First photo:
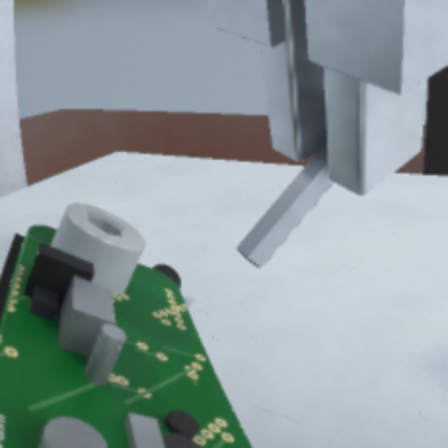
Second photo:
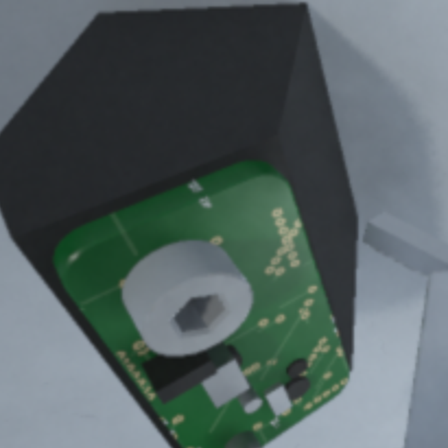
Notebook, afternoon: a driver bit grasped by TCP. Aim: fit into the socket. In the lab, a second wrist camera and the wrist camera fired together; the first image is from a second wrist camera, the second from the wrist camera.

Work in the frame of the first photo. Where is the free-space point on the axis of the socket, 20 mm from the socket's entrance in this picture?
[148, 135]
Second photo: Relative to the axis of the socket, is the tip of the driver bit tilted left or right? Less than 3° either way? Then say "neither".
Left
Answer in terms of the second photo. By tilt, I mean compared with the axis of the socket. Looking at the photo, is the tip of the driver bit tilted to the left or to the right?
To the left.
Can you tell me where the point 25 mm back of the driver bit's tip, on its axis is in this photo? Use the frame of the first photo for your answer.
[317, 176]
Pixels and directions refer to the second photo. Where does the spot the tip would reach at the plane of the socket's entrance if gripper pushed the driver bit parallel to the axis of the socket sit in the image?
[365, 219]
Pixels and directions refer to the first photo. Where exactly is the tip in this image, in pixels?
[248, 258]
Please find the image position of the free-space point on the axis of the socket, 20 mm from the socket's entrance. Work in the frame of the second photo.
[248, 388]
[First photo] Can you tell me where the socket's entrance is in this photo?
[106, 224]
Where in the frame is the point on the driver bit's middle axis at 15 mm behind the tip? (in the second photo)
[431, 258]
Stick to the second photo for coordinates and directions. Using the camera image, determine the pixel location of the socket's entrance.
[201, 315]
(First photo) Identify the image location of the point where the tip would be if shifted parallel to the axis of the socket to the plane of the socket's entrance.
[241, 273]
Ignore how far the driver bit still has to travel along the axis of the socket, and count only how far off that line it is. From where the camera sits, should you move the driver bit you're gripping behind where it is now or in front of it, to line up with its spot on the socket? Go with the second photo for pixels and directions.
In front
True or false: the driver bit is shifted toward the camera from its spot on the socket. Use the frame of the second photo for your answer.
False
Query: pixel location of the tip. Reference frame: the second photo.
[376, 229]
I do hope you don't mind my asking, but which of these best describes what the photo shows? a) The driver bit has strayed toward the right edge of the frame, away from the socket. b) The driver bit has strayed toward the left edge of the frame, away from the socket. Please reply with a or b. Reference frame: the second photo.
a
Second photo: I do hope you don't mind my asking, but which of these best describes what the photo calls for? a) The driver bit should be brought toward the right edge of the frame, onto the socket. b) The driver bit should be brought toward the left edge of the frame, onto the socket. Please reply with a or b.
b
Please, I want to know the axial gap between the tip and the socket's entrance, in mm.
4.1 mm
